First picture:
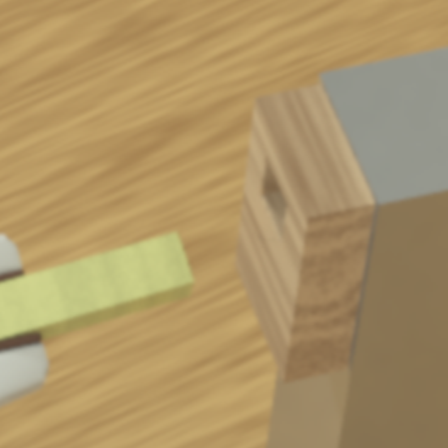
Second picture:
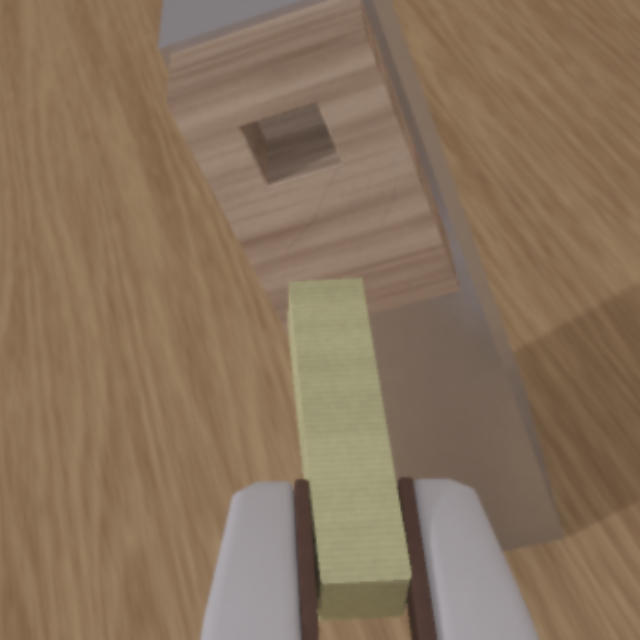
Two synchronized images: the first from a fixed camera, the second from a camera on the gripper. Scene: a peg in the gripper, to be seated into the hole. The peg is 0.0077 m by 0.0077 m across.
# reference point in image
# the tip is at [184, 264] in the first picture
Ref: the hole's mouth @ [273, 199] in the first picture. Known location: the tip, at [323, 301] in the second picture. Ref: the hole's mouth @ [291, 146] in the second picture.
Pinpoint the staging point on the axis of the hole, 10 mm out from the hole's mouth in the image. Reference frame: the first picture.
[206, 213]

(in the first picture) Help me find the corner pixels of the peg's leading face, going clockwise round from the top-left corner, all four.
[178, 231], [194, 281], [191, 296], [174, 247]

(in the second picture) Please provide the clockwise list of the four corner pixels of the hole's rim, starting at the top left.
[239, 128], [316, 103], [342, 164], [268, 186]

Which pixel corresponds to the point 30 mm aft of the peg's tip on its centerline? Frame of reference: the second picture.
[359, 566]

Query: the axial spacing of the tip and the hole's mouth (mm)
11.9 mm

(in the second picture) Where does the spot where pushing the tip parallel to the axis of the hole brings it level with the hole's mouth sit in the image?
[317, 228]

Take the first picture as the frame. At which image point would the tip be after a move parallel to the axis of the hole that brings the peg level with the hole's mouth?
[263, 247]

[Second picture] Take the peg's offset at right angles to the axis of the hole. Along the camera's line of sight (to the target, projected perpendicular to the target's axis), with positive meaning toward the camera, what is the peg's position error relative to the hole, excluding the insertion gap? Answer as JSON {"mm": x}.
{"mm": -12.3}

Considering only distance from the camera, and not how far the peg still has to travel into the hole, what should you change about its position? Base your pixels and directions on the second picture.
Move it closer to the camera

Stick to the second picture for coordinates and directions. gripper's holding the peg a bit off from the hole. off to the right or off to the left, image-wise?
to the right

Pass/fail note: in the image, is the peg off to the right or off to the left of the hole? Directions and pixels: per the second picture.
Off to the right

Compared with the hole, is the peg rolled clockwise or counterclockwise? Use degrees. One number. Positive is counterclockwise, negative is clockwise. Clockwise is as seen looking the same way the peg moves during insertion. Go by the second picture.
-20

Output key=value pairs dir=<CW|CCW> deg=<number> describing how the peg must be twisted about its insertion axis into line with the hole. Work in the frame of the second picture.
dir=CCW deg=20

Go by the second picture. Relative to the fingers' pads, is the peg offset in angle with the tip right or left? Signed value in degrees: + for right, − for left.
-2

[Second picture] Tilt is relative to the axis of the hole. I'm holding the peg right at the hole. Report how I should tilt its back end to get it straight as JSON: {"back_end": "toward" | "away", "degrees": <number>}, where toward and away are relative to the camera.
{"back_end": "toward", "degrees": 6}

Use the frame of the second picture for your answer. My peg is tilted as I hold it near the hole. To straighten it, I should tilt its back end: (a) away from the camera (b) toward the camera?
b

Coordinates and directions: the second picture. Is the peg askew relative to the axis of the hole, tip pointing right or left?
Left

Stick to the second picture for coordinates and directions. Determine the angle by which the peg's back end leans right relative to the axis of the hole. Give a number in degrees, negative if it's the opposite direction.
2

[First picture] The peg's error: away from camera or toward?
Away from the camera.

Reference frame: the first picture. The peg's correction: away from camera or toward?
Toward the camera.
